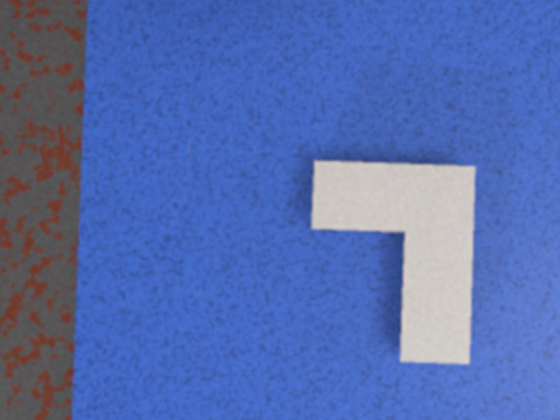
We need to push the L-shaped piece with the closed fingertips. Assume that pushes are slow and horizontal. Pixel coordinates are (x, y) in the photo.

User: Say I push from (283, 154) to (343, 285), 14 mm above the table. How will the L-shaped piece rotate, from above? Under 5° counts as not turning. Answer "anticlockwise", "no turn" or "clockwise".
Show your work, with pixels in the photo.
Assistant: In the photo, it goes mostly down.
The center of mass is at (412, 240).
The push's line passes left of the center of mass.
Pushing down, left of the center of mass, turns it counterclockwise.
Answer: anticlockwise
